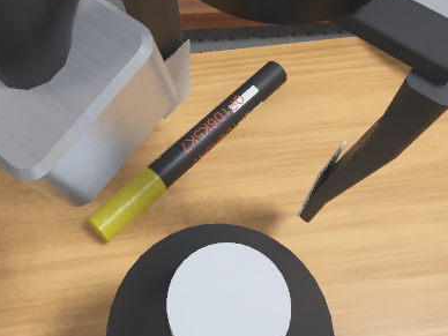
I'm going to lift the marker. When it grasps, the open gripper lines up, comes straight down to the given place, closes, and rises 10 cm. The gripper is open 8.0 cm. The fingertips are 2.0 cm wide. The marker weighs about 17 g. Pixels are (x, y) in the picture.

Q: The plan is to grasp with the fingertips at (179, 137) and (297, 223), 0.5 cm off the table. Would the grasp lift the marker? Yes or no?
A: Yes
